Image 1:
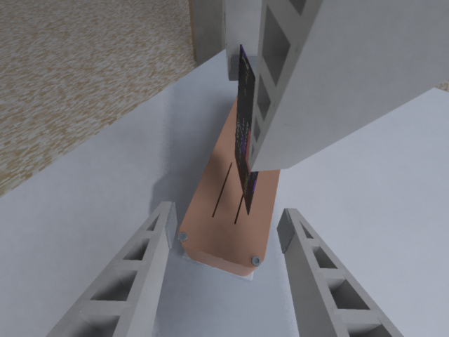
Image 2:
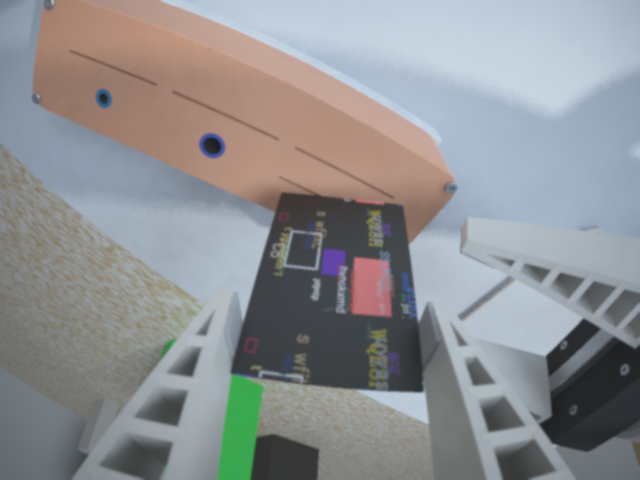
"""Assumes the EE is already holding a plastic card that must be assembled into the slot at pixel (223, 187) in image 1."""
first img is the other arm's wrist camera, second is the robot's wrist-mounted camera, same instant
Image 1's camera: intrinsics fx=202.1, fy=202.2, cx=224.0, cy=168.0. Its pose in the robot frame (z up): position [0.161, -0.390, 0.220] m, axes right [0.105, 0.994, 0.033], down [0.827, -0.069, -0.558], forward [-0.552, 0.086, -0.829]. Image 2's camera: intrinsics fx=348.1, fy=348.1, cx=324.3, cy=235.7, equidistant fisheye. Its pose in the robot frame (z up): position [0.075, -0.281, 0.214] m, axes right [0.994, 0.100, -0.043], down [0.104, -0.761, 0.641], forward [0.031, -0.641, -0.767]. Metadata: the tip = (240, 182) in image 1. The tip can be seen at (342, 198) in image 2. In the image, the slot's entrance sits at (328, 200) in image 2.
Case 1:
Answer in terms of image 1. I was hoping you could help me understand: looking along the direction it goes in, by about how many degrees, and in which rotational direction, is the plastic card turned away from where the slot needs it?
25° counterclockwise
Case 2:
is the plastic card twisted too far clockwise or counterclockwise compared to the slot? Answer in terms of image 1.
counterclockwise
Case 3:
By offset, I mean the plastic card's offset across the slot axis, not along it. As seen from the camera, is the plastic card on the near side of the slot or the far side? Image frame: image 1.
near
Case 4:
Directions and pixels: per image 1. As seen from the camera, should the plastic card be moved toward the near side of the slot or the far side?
far
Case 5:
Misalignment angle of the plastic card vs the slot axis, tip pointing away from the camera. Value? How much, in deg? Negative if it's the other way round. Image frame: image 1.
-1
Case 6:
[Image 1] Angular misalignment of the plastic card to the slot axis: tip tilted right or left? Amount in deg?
right, 3°
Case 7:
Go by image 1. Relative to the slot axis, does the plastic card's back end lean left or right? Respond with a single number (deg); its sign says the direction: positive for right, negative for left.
-3
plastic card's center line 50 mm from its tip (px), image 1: (246, 135)
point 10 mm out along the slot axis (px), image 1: (223, 181)
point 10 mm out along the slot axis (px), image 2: (327, 211)
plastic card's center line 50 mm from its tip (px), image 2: (335, 286)
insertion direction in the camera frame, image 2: [0.04, -0.64, 0.77]
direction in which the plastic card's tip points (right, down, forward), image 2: [0.08, -0.67, 0.74]
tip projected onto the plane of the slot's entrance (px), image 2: (342, 179)
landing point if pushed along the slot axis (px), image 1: (239, 192)
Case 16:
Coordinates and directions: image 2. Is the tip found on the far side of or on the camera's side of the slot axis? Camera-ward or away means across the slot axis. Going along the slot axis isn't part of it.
camera's side
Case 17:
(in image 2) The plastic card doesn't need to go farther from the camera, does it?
Yes, it does.
